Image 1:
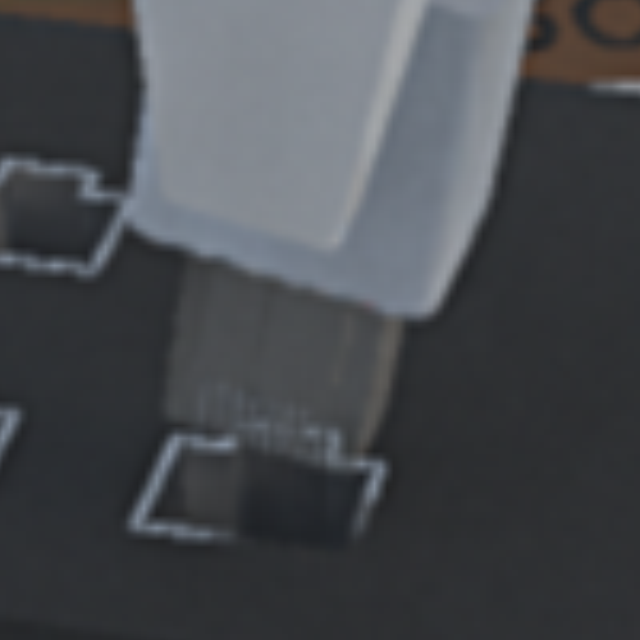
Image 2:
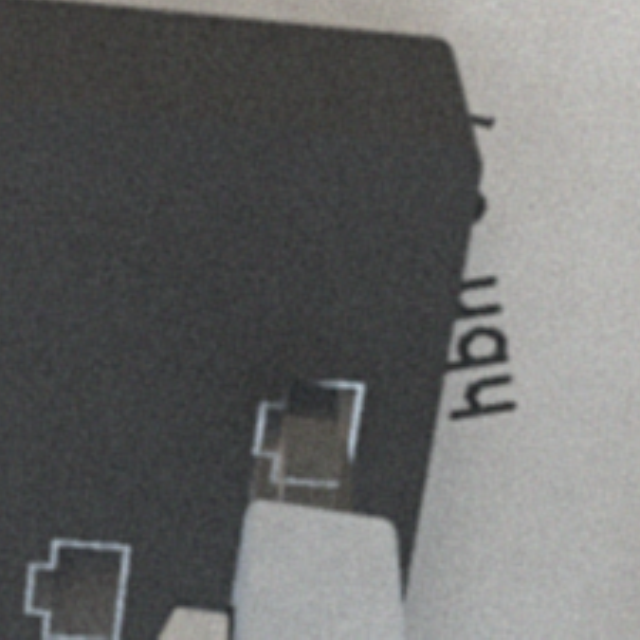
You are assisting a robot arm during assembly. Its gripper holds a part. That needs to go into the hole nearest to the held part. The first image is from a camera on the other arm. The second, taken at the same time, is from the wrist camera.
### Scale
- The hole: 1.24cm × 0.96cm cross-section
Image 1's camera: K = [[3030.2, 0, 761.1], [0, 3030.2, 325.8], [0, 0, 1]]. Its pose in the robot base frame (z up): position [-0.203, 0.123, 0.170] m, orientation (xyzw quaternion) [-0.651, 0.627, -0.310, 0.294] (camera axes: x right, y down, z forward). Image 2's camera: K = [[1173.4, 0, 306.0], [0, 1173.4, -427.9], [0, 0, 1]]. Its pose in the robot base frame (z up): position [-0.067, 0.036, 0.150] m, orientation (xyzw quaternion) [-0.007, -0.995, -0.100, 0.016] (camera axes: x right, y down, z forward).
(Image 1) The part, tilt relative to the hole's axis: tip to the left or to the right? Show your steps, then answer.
Tip at (274, 416)
10 mm back along its center line: (298, 285)
If it were straight, that would be at (262, 284)
The difference has a component of 35.8 px to the right
At about 17.78 px/mm, that's 35.8 / 17.78 = 2.0 mm
Its back end leans asin(2.0 / 10) = 12° that way, so its tip points to the left
=> left
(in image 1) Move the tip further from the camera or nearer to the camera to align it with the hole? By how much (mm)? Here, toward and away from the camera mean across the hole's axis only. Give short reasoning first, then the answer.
Image 1: tip at (274, 416), hole at (259, 496)
Image 2: tip at (307, 472), hole at (316, 433)
Let g be the gap along the axis, d the offset away from image 1's camera, and s the offset to the right in image 1
s ≈ 1.3 mm
In image 1 it looks 4.6 mm out along the axis: 0.74 g + 0.67 d = 4.6
In image 2 it looks -1.1 mm across the axis (right is positive): -0.98 d - 0.18 s = -1.1
Solving: g = 5.4 mm, d = 0.9 mm
=> 0.9 mm nearer
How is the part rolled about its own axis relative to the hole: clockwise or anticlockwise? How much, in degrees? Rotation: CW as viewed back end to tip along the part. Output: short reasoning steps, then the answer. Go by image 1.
Across its tip, its midline runs from (180, 387) to (368, 446)
Matched to the hole, that would run from (179, 389) to (368, 444)
So it's rolled about 2° clockwise
=> 2° clockwise
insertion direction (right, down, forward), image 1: [-0.04, 0.77, 0.63]
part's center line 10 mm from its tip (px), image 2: (307, 554)
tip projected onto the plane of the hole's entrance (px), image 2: (305, 425)
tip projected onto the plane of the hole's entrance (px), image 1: (280, 483)
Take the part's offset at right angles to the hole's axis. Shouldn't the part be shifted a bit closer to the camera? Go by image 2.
No
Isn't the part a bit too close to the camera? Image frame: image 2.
Yes
